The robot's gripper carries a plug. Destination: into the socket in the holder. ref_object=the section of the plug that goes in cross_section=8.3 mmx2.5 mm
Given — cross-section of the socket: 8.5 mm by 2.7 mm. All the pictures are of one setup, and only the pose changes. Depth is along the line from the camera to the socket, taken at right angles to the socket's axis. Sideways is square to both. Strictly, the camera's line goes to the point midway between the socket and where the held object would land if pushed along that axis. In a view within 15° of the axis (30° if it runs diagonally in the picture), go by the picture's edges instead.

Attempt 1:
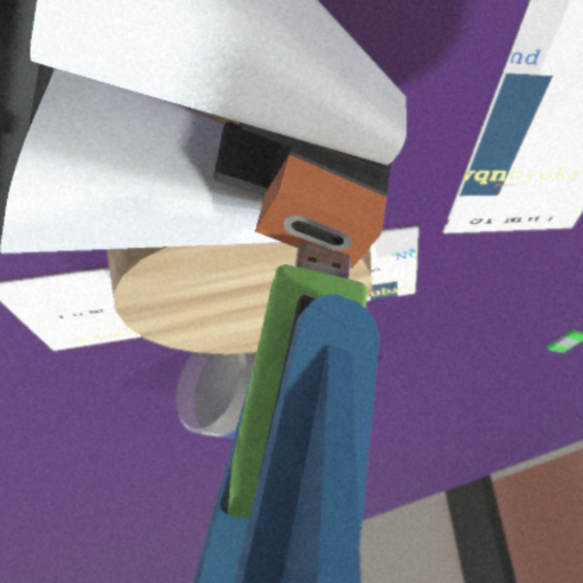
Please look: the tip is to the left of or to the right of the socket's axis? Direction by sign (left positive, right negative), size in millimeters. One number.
-2
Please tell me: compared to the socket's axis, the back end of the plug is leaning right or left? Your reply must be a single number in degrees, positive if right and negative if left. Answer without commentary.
2
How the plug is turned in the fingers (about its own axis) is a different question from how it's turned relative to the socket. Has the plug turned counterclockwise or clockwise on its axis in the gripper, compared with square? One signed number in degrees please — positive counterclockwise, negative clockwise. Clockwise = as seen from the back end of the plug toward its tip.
12
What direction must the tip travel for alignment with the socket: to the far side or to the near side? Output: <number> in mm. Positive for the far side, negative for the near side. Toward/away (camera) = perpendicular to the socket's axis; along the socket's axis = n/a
-2
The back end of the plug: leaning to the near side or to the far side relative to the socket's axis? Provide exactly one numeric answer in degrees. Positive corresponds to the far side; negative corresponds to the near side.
-8
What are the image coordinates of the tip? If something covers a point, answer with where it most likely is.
(324, 252)
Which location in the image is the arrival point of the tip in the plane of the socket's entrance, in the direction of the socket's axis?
(326, 241)
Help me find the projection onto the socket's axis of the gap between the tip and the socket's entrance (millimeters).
2 mm

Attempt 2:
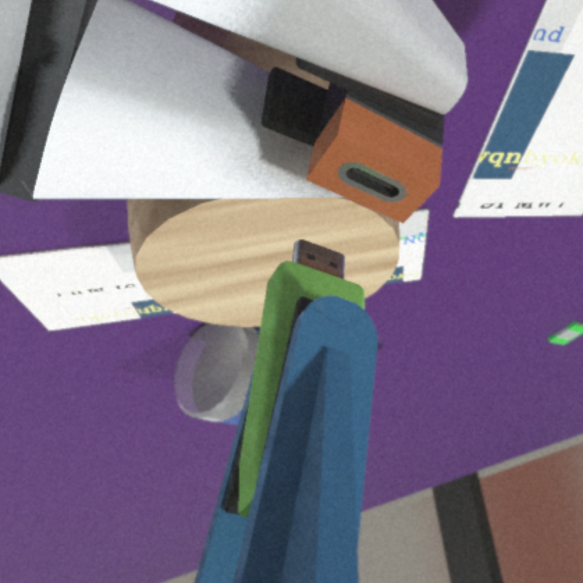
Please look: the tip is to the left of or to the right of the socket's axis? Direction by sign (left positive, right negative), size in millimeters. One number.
6
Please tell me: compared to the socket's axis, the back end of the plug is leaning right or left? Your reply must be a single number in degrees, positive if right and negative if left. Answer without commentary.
5
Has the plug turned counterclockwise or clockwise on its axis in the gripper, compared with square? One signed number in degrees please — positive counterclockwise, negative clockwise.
0
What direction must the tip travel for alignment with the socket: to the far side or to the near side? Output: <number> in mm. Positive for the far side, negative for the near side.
-12
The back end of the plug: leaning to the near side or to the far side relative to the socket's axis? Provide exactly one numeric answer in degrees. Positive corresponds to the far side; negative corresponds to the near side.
-7
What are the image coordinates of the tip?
(320, 250)
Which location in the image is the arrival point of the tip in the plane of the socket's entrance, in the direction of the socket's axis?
(325, 226)
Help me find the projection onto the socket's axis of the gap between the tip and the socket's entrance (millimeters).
5 mm

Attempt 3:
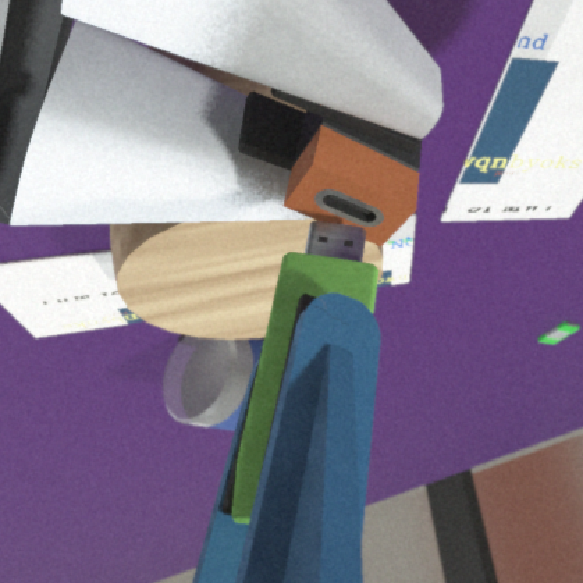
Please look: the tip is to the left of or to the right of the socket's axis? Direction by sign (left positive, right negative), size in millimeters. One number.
1
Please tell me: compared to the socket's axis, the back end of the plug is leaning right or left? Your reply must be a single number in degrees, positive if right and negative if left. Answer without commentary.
0
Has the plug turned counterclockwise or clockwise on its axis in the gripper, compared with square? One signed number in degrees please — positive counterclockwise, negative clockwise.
22
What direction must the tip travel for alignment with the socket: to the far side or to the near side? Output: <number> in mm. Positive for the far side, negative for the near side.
-2
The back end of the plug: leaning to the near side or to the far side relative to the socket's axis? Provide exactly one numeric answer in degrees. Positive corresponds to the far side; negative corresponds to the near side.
6
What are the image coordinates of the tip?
(338, 227)
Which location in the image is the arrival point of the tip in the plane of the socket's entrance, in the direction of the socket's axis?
(340, 215)
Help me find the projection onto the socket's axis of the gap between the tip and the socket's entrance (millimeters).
2 mm

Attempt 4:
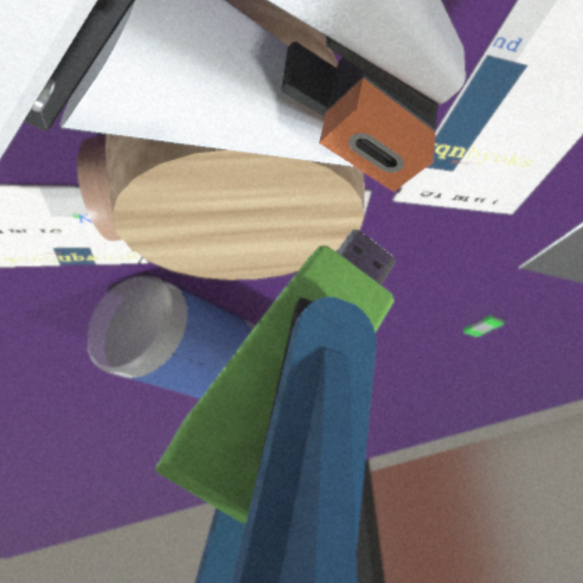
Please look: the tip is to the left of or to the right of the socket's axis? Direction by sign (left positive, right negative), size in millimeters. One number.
-2
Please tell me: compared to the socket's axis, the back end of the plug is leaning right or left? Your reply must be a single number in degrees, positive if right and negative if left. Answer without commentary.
-20
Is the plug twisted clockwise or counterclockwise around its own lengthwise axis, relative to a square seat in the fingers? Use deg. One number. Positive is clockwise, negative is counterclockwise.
1
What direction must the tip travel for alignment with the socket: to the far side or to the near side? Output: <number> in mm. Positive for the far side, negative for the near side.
2
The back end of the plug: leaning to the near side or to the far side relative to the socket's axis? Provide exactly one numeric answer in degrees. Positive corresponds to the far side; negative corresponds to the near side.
-1
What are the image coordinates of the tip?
(373, 246)
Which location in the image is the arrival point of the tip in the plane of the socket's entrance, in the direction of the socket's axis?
(387, 148)
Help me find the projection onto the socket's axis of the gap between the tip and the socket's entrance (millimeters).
22 mm

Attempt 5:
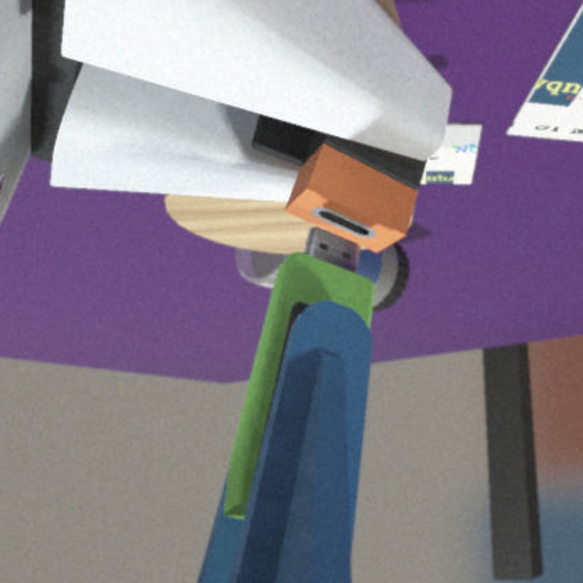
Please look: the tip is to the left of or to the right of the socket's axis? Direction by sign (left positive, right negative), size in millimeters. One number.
1
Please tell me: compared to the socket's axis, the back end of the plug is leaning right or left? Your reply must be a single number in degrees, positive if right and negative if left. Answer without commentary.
6
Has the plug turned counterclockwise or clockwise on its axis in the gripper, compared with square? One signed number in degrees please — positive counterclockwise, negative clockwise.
0
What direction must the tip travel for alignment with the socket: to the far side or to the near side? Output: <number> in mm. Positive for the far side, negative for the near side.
1
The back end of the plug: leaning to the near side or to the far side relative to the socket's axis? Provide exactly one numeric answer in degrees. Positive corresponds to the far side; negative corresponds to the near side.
-16
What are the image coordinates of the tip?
(335, 238)
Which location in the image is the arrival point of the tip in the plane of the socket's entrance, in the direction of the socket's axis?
(341, 218)
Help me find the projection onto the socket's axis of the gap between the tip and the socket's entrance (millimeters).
4 mm

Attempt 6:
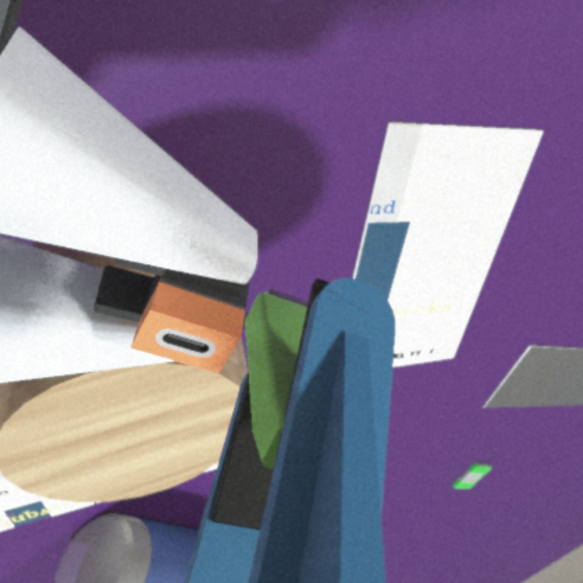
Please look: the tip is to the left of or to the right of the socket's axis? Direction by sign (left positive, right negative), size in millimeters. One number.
-15
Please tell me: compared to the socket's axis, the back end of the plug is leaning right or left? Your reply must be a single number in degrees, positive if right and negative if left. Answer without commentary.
5
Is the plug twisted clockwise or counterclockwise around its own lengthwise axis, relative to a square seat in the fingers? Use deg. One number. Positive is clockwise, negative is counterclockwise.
0
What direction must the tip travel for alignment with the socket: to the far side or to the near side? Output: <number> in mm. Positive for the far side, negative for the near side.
24
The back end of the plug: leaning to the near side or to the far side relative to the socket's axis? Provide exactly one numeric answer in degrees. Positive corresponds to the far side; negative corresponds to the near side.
-18
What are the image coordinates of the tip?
(288, 301)
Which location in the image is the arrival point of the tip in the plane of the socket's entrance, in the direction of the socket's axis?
(292, 260)
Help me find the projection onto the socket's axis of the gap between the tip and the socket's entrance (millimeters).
11 mm

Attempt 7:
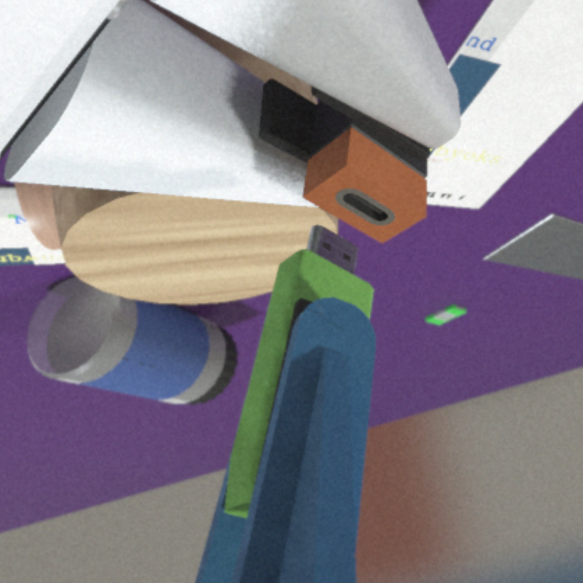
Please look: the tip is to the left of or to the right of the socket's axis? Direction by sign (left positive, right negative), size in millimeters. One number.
4
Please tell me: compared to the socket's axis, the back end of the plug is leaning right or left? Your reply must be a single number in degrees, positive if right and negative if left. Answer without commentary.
-3
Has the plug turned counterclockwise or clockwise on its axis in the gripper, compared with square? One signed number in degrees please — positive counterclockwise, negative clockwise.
-12
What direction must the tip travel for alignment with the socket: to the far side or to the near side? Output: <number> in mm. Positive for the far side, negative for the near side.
0
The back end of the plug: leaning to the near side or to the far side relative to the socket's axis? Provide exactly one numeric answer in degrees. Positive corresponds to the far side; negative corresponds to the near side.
-2
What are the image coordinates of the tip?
(335, 238)
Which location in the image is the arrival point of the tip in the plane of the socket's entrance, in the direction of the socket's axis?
(339, 203)
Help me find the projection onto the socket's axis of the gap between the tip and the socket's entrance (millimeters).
7 mm

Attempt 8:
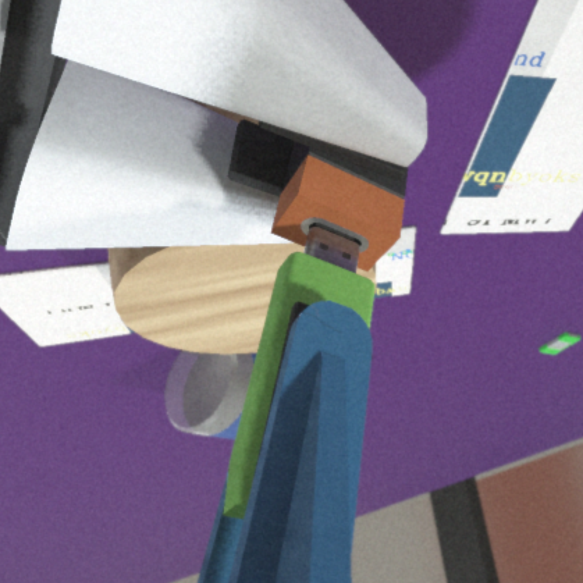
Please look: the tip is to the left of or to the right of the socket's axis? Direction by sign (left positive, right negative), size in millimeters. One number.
0
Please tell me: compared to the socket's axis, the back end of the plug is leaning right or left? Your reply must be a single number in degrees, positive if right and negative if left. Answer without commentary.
0
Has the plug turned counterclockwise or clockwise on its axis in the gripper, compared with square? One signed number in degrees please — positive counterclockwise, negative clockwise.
0
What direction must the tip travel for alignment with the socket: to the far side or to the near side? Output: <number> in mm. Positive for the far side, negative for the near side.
0
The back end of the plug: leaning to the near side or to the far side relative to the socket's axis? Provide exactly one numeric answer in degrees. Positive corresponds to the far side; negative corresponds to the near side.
0
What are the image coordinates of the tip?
(335, 238)
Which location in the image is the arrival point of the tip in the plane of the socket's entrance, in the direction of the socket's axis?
(335, 235)
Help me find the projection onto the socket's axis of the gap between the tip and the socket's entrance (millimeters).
1 mm
